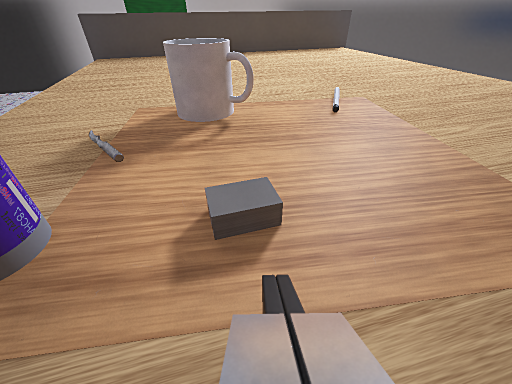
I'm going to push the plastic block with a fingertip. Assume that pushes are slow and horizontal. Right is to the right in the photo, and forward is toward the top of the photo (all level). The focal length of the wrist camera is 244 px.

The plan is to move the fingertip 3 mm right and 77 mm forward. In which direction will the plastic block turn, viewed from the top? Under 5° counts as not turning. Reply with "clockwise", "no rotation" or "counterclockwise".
counterclockwise

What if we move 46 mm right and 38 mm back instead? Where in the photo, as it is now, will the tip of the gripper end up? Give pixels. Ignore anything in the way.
(393, 377)

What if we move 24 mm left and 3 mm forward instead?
(232, 287)

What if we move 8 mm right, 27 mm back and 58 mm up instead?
(315, 268)
